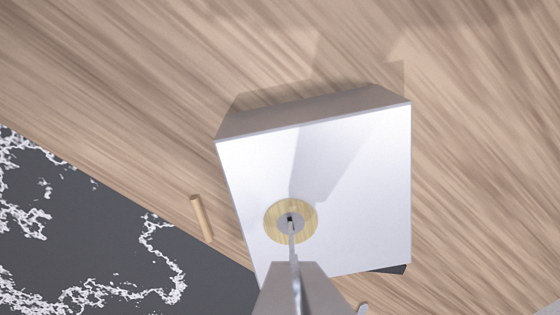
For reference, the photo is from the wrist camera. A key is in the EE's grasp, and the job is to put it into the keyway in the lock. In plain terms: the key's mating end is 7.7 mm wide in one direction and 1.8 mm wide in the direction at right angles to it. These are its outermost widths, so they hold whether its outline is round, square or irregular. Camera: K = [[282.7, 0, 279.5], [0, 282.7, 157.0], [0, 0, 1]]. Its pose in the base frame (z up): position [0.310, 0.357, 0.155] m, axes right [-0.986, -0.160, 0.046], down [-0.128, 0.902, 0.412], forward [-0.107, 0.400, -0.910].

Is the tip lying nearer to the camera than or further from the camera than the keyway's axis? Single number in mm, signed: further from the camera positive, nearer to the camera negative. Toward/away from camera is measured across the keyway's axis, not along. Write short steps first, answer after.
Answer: Tip at (290,225), keyway at (290,223)
Gap along the axis ≈ 0.3 mm
Pushed straight in, it lands at (290,224)
Its miss has a component of 1.0 px further from the camera
Scale that way ≈ 1.68 px/mm
Offset = 1.0 / 1.68 = 0.6 mm
=> 0.6
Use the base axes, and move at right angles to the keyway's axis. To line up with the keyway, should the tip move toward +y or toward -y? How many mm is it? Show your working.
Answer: Move to the right ≈ 0.3 mm, along [-0.96, -0.28, 0.00]
Move further from the camera ≈ -0.6 mm, along [-0.28, 0.96, 0.00]
y: 0.3 × -0.28 + -0.6 × 0.96 = -0.7 mm
=> 0.7 mm -y
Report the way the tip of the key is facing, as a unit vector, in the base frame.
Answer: [-0.06, 0.08, -0.99]
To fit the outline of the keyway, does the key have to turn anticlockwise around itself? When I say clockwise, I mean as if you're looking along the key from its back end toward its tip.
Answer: Yes
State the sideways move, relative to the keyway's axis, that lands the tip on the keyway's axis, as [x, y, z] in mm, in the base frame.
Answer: [-0.2, -0.7, 0.0]
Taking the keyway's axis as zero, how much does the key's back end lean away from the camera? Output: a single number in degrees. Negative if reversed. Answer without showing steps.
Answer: -6
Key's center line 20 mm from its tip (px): (291,251)
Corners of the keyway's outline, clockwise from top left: (286,217), (291,216), (294,230), (289,230)
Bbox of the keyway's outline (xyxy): [286, 216, 294, 230]
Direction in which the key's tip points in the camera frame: [0.00, -0.33, 0.94]
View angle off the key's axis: 33°
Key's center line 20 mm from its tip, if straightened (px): (293,255)
